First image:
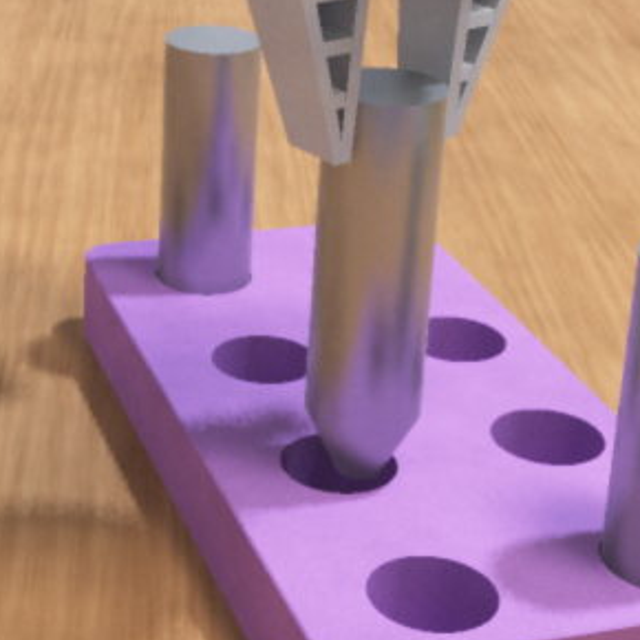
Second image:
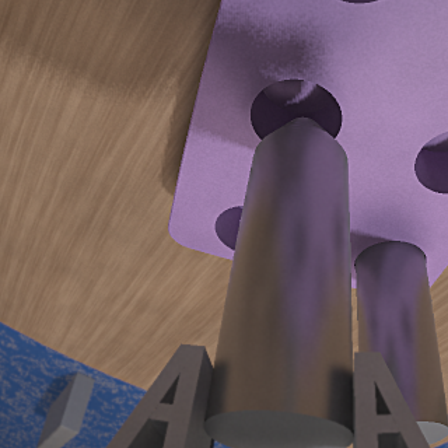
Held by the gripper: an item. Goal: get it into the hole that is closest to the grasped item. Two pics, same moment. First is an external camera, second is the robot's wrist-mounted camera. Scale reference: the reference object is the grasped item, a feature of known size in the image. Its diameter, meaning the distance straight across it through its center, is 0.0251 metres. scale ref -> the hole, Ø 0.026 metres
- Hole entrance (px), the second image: (296,118)
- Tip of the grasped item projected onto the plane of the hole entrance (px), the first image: (357,468)
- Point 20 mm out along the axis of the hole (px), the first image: (344,380)
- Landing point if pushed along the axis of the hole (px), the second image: (303,130)
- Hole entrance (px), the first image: (338,462)
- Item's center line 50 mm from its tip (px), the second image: (291,270)

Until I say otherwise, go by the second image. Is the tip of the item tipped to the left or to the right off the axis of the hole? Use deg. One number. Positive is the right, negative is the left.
0
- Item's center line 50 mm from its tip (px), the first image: (373,257)
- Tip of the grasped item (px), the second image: (303,130)

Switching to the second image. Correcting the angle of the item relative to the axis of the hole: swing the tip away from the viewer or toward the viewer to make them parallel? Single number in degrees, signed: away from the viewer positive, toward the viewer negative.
0

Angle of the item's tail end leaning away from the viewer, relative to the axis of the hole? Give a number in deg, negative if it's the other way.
0
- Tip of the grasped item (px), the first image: (358,467)
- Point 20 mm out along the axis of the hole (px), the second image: (290,165)

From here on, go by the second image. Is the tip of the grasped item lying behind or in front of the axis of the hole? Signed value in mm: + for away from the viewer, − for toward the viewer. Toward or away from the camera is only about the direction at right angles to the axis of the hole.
3.9
